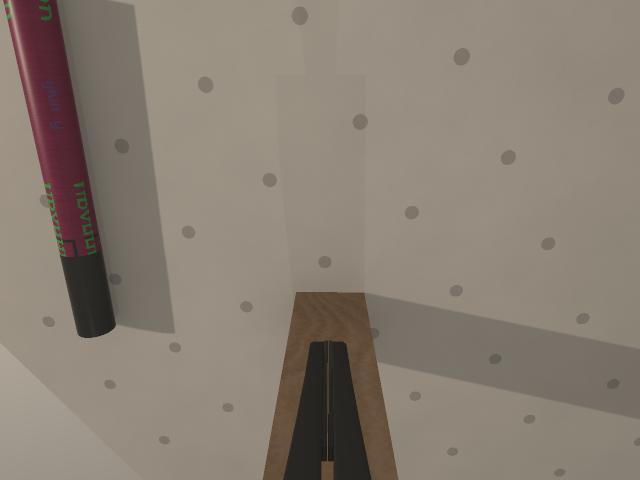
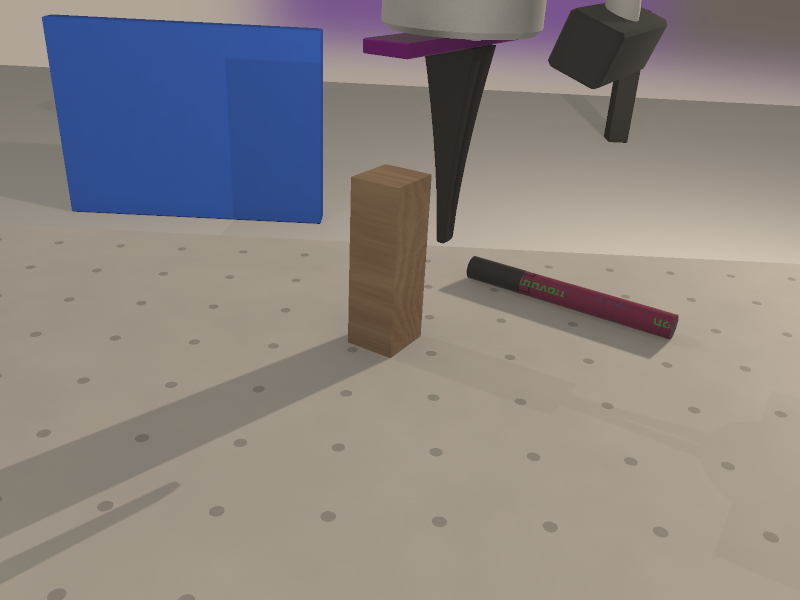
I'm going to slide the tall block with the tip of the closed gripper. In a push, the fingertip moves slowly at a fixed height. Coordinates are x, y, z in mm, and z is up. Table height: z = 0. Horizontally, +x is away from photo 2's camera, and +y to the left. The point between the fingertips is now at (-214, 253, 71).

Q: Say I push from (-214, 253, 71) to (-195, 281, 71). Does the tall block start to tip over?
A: Yes
